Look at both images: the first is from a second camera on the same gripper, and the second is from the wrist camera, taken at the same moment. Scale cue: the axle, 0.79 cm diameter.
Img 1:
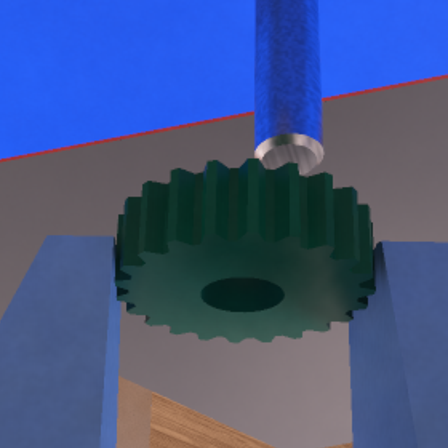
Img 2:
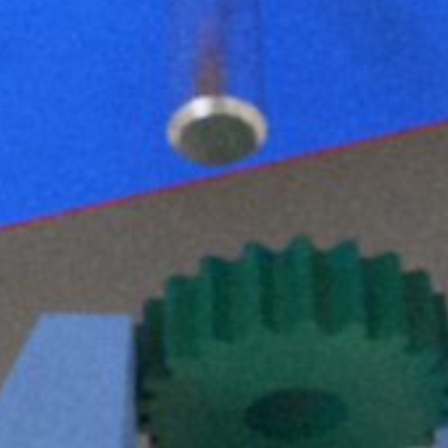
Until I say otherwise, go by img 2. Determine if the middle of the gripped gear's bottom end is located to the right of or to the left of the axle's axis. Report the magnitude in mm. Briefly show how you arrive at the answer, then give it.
Leading end at (290, 337), axle at (217, 140)
Gap along the axis ≈ 13.8 mm
Pushed straight on, it lands at (282, 197)
Its miss has a component of 63.0 px to the right
Scale that way ≈ 12.23 px/mm
Offset = 63.0 / 12.23 = 5.2 mm
So: 5.2 mm right
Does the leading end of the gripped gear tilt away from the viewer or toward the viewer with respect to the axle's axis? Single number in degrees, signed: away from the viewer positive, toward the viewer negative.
3
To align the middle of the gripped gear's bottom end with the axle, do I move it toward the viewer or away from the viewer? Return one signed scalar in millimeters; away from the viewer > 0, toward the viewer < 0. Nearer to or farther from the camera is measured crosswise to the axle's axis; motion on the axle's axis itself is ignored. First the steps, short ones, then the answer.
Img 2: leading end at (290, 337), axle at (217, 140)
Img 1: leading end at (243, 229), axle at (288, 161)
Let g be the gap along the axis, d the offset away from img 2's camera, and s the offset to the right in img 2
s ≈ 5.2 mm
In img 2 it looks 15.2 mm out along the axis: 0.75 g + 0.66 d - 0.02 s = 15.2
In img 1 it looks 6.4 mm out along the axis: 0.8 g - 0.59 d - 0.04 s = 6.4
Solving: g = 13.8 mm, d = 7.5 mm
So: -7.5
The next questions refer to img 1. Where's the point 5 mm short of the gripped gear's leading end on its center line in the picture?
(242, 275)
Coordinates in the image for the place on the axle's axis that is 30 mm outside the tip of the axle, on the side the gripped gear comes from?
(292, 409)
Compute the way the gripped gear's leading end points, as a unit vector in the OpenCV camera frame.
[0.05, -0.93, 0.36]
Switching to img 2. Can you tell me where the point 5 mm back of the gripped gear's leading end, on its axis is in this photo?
(294, 391)
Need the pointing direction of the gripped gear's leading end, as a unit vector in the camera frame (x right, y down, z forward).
[-0.01, -0.88, 0.47]
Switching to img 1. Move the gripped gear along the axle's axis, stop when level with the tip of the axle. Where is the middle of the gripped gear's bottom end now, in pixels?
(244, 118)
